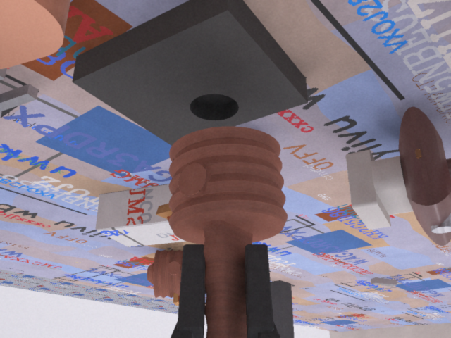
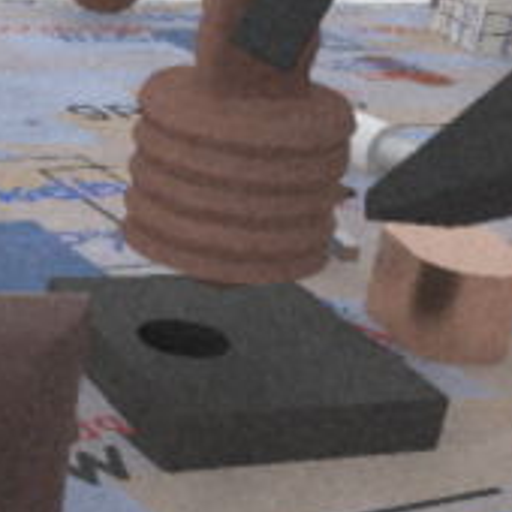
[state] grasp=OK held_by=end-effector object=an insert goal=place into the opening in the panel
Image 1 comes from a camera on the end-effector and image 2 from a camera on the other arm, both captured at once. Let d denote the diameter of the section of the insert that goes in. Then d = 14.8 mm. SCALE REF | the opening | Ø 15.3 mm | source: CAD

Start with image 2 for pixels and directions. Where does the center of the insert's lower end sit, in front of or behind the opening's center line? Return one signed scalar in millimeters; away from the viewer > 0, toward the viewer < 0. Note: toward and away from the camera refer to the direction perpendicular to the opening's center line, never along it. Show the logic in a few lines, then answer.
Image 2: leading end at [218, 276], opening at [183, 338]
Image 1: leading end at [224, 136], opening at [214, 107]
Let g be the gap along the axis, d the offset away from image 2's camera, and s the offset to the right in image 2
s ≈ 3.7 mm
In image 2 it looks 10.1 mm out along the axis: 0.93 g + 0.38 d = 10.1
In image 1 it looks 3.0 mm across the axis (right is positive): -1.0 d - 0.07 s = 3.0
Solving: g = 12.2 mm, d = -3.3 mm
Answer: -3.3

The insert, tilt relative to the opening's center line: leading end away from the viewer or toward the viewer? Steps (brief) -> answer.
If it were straight, the insert would be seen about 70° from end-on
It's seen about 68° from end-on
Its back end leans 70 - 68 = 2° toward the viewer, so its leading end points away from the viewer
Answer: away
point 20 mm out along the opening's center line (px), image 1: [213, 165]
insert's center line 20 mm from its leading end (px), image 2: [239, 151]
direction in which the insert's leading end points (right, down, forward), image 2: [-0.09, 0.87, 0.48]
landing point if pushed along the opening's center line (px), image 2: [205, 349]
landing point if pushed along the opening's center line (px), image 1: [224, 101]

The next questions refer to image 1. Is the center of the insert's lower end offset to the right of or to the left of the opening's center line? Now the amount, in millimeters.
3.1 mm right

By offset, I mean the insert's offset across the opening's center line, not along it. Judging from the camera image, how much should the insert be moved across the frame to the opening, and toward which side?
3.1 mm toward the left
